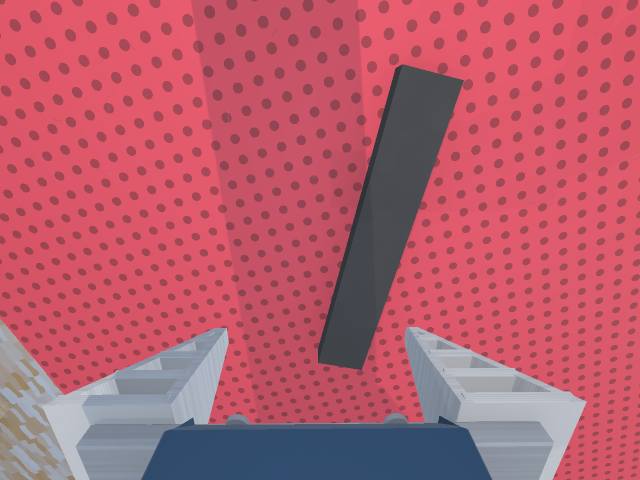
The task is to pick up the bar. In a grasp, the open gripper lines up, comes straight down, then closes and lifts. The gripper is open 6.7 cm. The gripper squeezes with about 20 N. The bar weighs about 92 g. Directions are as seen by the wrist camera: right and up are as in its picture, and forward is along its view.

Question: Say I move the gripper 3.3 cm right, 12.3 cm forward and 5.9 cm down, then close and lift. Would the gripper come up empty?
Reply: Yes.
